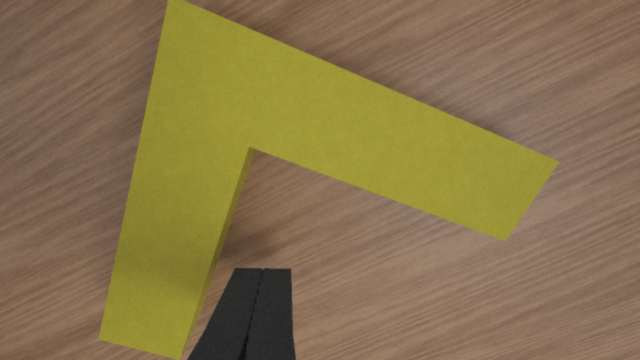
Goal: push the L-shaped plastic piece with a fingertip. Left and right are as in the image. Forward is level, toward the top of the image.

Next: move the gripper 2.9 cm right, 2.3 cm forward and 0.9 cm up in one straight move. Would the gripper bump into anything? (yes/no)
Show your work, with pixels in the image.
Path of the gripper's tip: (263, 283) to (356, 236)
Height above the table: 1.4 cm to 2.3 cm
Nothing is in the way.
Answer: no
